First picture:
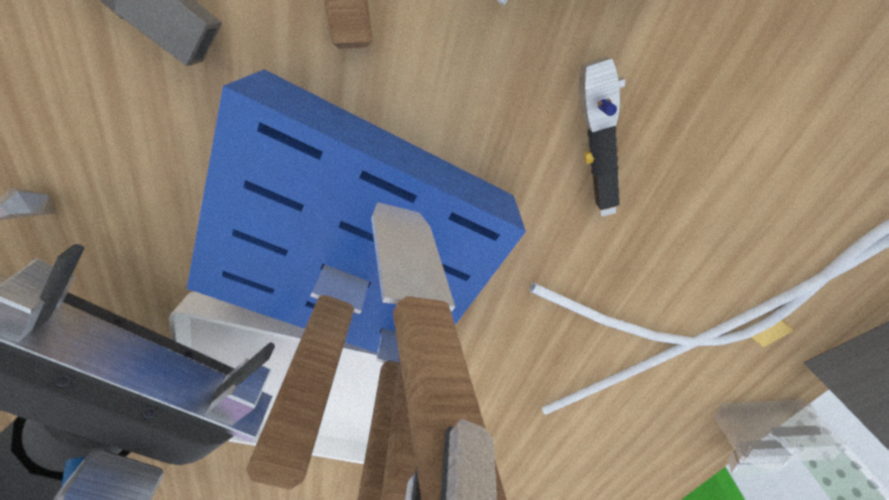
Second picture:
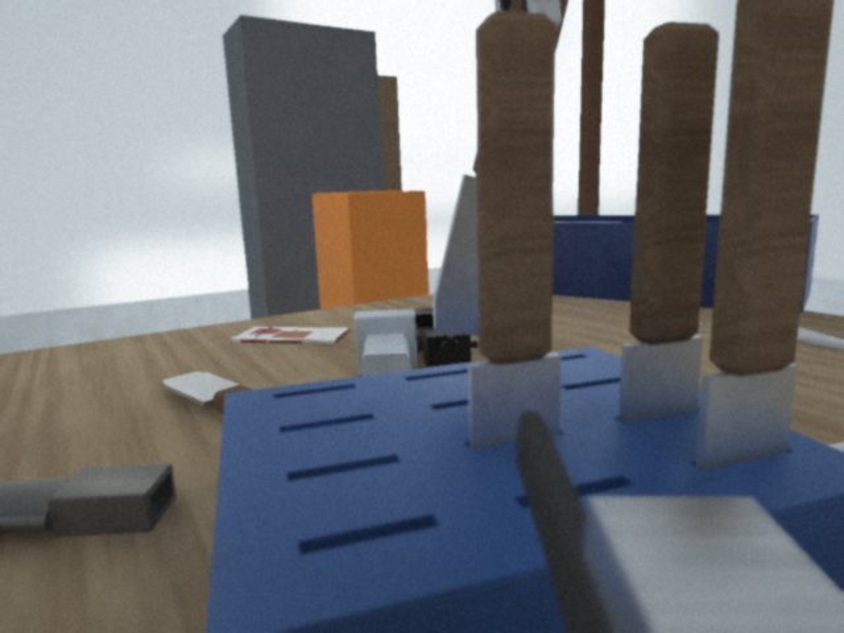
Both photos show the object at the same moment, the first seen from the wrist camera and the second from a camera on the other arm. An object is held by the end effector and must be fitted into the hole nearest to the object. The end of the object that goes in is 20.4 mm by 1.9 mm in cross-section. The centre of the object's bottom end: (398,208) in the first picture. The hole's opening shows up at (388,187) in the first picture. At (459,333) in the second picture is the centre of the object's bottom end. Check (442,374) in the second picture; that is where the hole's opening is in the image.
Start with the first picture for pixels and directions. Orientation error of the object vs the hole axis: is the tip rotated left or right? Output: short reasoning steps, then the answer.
Tip at (398,208)
50 mm back along its center line: (424,322)
If it were straight, that would be at (376,306)
The difference has a component of 51.4 px right
At about 4.04 px/mm, that's 51.4 / 4.04 = 12.7 mm
Its tail end leans asin(12.7 / 50) = 15° that way, so its tip points left
Final answer: left
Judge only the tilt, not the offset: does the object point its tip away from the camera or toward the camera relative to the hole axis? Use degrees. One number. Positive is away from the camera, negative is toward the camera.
-4
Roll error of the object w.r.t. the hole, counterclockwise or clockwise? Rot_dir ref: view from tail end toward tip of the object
counterclockwise
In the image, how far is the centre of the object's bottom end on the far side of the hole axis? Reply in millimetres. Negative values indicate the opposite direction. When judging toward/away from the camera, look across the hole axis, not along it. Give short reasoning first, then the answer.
The first picture: tip at (398,208), hole at (388,187)
The second picture: tip at (459,333), hole at (442,374)
Let g be the gap along the axis, d the offset away from the first picture's camera, and s the offset to the right in the first picture
s ≈ 5.3 mm
In the first picture it looks 6.0 mm out along the axis: 0.44 g + 0.9 d - 0.04 s = 6.0
In the second picture it looks 11.8 mm out along the axis: 0.95 g - 0.27 d + 0.15 s = 11.8
Solving: g = 11.9 mm, d = 1.1 mm
Final answer: +1.1
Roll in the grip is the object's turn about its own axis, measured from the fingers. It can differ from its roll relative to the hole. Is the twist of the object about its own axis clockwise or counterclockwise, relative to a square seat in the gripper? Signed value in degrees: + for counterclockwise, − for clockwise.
+4
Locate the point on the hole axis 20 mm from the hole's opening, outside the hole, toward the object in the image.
(380,213)
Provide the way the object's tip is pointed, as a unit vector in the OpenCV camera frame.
[-0.22, -0.66, 0.72]
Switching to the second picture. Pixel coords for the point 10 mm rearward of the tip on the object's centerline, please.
(467,299)
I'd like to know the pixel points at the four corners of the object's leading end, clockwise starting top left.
(434,328), (481,336), (483,337), (435,329)
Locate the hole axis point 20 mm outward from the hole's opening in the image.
(440,307)
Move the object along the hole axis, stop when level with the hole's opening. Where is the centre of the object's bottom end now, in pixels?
(459,372)
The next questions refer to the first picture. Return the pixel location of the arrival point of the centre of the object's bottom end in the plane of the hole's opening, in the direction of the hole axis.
(401,193)
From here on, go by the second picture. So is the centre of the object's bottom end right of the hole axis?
yes
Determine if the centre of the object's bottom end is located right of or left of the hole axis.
right
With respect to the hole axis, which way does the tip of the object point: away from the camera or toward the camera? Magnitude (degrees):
toward, 4°
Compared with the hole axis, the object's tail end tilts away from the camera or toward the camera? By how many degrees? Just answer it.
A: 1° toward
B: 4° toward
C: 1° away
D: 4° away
D
